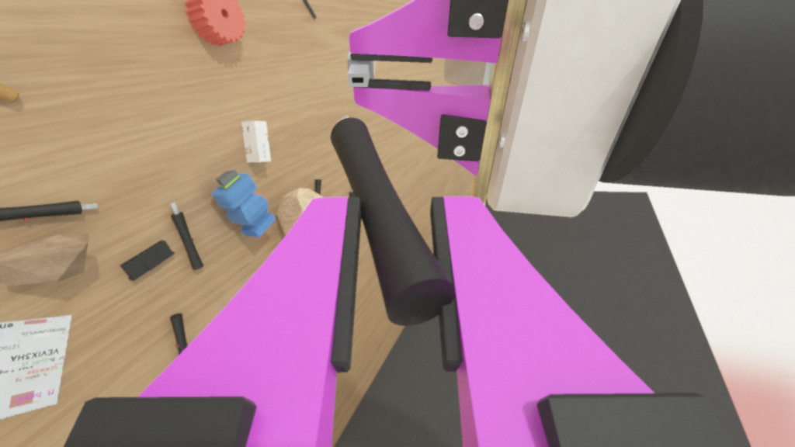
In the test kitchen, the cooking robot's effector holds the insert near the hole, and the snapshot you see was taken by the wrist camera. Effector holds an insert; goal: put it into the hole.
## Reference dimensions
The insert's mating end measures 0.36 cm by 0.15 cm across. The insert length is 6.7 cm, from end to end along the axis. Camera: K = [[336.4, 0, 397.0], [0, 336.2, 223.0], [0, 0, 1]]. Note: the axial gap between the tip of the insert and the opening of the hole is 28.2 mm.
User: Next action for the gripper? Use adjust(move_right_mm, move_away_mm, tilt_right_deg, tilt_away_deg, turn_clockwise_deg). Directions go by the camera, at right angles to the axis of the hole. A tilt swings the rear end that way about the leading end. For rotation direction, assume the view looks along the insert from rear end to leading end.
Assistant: adjust(1.1, -3.0, -15, 6, 30)
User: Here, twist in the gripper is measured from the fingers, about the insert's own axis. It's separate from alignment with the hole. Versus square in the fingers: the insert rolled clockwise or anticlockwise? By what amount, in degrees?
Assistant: 30° anticlockwise
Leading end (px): (343, 120)
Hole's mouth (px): (357, 80)
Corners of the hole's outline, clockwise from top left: (351, 77), (363, 77), (363, 83), (352, 83)
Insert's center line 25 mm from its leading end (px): (360, 161)
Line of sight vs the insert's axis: 23°
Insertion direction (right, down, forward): [-0.01, -0.65, 0.76]
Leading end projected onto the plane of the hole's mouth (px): (352, 87)
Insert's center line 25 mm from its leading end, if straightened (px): (330, 164)
